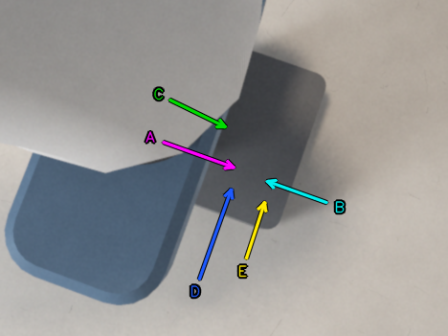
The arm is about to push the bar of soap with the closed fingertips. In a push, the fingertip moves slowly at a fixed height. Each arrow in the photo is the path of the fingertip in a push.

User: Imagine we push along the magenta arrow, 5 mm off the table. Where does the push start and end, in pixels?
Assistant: From (163, 142) to (233, 167)

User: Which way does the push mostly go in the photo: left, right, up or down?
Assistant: right

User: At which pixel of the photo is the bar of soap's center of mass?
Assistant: (250, 139)

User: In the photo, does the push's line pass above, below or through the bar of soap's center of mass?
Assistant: Below it

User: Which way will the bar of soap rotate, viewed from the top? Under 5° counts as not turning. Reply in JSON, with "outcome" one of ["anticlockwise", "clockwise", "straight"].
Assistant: {"outcome": "anticlockwise"}
